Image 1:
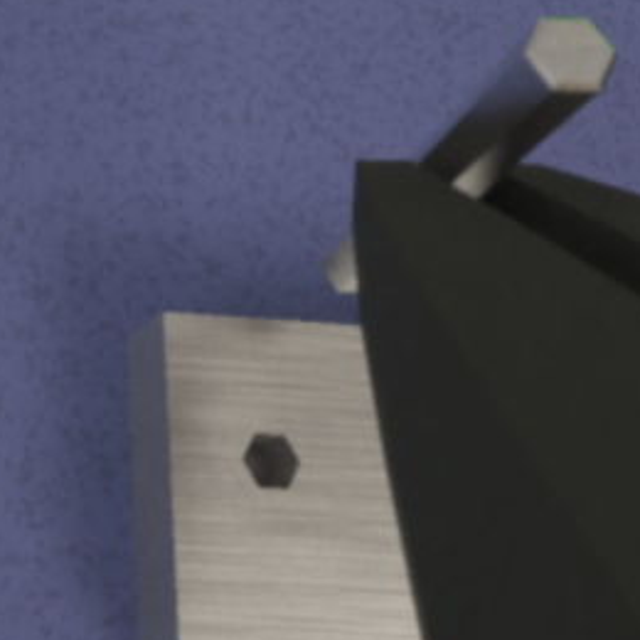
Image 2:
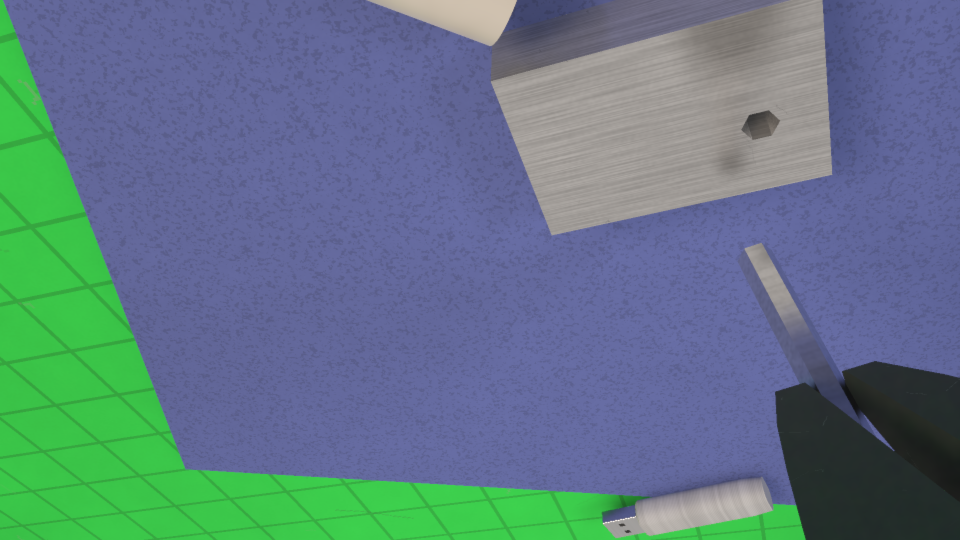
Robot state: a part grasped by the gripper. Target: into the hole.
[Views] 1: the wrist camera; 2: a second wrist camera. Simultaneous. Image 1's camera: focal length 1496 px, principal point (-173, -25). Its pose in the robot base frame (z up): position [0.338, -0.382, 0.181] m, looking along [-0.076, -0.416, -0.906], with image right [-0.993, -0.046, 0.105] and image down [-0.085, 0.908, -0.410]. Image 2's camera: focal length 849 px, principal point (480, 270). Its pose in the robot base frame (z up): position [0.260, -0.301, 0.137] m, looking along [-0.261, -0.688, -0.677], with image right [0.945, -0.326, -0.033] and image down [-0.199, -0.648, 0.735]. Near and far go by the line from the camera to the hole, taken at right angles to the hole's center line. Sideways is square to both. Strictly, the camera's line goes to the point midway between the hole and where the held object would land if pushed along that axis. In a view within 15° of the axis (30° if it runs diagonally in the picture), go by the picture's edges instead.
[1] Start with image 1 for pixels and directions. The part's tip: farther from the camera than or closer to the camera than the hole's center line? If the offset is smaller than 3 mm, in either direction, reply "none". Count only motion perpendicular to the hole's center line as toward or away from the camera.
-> Farther
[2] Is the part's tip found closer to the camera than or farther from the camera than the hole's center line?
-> Farther
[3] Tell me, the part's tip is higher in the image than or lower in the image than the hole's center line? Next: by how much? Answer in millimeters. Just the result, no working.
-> 15.0 mm higher
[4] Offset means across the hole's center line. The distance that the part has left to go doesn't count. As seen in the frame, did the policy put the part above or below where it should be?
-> Above
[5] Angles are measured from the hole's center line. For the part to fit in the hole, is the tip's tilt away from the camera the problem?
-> Yes
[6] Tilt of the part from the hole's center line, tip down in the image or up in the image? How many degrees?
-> 4° down
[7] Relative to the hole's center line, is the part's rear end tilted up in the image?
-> Yes
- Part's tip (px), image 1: (349, 267)
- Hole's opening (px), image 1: (271, 461)
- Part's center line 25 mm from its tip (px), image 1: (415, 203)
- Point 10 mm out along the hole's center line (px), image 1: (307, 449)
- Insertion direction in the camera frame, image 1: [-0.10, 0.41, 0.91]
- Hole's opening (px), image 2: (760, 125)
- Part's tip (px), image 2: (753, 254)
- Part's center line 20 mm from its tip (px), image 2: (796, 335)
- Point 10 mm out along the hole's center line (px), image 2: (771, 162)
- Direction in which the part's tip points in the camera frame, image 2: [-0.13, -0.69, 0.71]
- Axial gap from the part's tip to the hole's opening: 12.6 mm
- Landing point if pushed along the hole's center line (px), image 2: (741, 207)
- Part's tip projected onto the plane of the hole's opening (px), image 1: (303, 292)
